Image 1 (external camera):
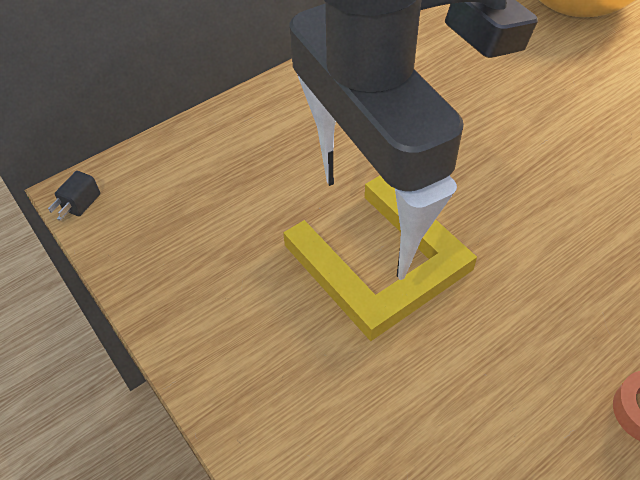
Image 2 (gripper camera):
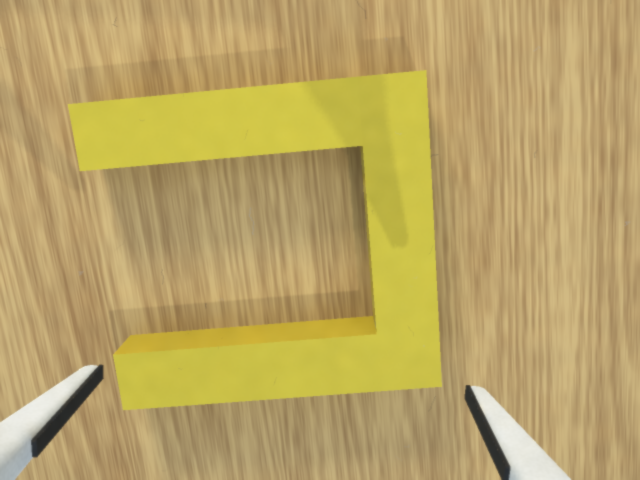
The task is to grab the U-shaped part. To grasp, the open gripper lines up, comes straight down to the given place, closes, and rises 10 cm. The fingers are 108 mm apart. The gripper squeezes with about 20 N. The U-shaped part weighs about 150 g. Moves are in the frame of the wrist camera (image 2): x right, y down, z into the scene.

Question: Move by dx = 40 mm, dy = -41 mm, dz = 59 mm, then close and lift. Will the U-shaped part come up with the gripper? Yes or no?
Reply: Yes
